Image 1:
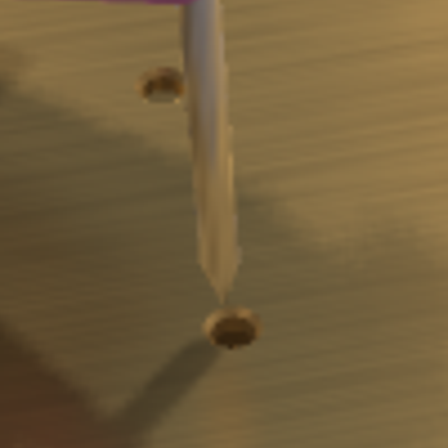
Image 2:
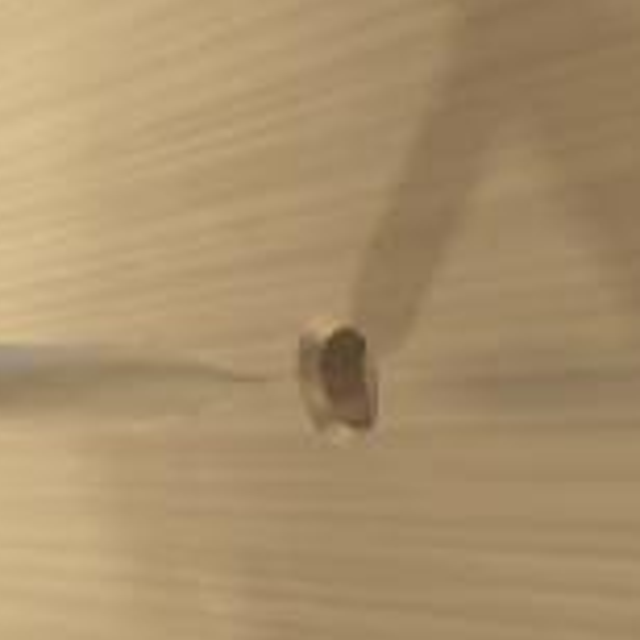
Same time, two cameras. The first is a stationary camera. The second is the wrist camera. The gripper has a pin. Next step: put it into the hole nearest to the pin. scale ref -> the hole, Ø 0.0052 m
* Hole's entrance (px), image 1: x=233, y=327
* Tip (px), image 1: x=223, y=301
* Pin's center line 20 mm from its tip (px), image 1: x=212, y=173
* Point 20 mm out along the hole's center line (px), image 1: x=225, y=200
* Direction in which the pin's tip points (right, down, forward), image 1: [-0.04, 0.67, 0.74]
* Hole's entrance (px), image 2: x=336, y=378
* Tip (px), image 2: x=267, y=383
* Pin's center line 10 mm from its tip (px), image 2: x=76, y=386
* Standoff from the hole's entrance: 4.2 mm
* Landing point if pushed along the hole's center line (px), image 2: x=347, y=381
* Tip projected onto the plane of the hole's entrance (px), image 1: x=224, y=327

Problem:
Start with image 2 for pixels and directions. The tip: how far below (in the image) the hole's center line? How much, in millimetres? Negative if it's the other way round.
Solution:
+0.2

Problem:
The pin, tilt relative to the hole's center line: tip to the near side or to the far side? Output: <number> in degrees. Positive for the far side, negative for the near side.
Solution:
+1

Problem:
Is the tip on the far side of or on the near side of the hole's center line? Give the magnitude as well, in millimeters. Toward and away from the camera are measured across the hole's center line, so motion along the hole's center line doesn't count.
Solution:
0.9 mm to the near side

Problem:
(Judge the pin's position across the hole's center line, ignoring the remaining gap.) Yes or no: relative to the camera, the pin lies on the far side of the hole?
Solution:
No

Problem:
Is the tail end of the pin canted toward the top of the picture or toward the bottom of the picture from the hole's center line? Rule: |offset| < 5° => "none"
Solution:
none
